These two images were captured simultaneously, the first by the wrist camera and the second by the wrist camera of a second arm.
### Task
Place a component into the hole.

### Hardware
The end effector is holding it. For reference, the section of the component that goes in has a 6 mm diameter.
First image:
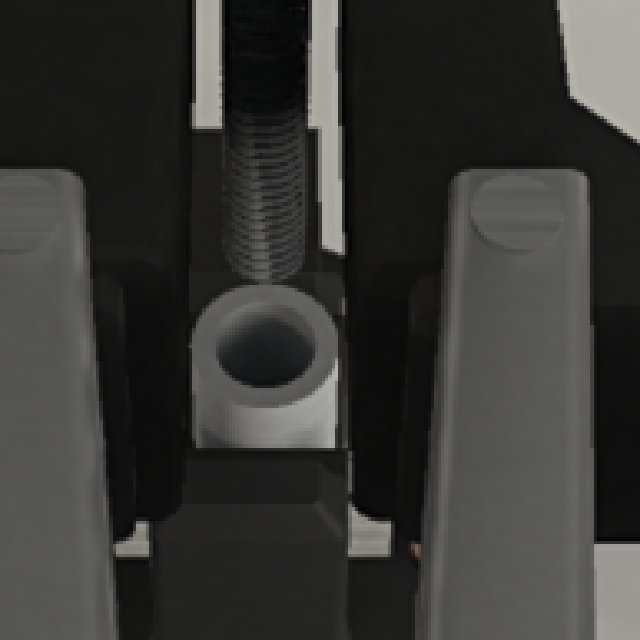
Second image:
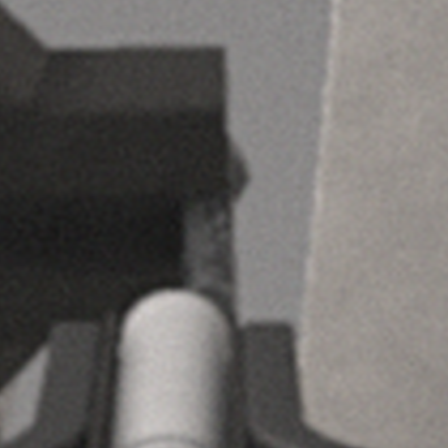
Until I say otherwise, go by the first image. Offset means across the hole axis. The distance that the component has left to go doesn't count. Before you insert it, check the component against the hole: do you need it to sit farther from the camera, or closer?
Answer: Closer
